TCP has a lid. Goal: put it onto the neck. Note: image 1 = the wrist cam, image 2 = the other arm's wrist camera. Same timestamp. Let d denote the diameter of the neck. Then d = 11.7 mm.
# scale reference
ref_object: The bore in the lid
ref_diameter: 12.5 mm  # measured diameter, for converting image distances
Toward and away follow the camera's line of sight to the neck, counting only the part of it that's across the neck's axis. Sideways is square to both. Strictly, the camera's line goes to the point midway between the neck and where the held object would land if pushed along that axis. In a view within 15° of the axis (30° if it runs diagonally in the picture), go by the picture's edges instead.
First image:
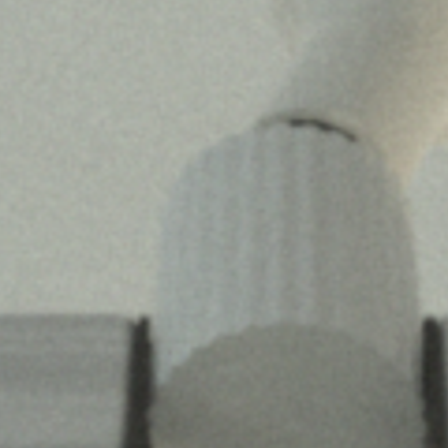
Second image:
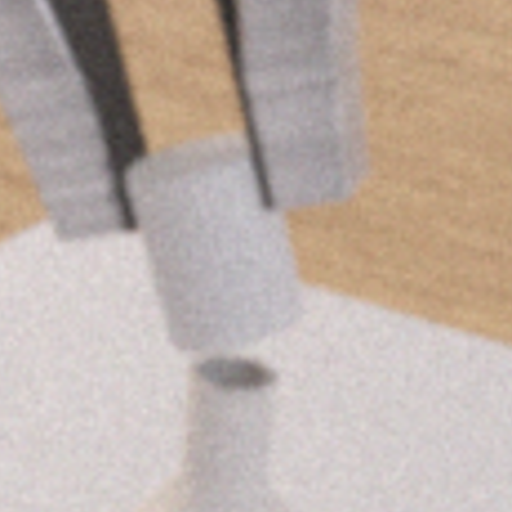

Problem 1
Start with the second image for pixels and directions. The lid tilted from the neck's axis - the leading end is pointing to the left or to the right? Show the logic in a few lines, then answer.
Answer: Leading end at (237, 325)
20 mm back along its center line: (196, 165)
If it were straight, that would be at (252, 166)
The difference has a component of 55.7 px to the left
At about 8.44 px/mm, that's 55.7 / 8.44 = 6.6 mm
Its back end leans asin(6.6 / 20) = 19° that way, so its leading end points to the right
=> Right

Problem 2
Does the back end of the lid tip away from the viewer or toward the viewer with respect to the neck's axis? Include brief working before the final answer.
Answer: If it were straight, the lid would be seen about 67° from end-on
It's seen about 72° from end-on
Its back end leans 72 - 67 = 5° away from the viewer, so its leading end points toward the viewer
=> Away

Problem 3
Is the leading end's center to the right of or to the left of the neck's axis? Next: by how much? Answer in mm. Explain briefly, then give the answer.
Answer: Leading end at (237, 325), neck at (232, 372)
Gap along the axis ≈ 6.2 mm
Pushed straight on, it lands at (233, 372)
Its miss has a component of 0.6 px to the right
Scale that way ≈ 7.94 px/mm
Offset = 0.6 / 7.94 = 0.1 mm
=> Right, 0.1 mm
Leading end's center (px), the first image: (286, 228)
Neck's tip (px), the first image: (317, 176)
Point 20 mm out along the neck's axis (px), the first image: (214, 349)
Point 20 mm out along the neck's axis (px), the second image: (247, 217)
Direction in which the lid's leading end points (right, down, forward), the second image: [0.23, 0.83, 0.50]
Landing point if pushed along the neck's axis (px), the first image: (317, 177)

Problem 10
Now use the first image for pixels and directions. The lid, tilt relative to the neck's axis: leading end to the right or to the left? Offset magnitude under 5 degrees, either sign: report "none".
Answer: Left

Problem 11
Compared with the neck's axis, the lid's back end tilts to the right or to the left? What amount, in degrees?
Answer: Right, 18 degrees
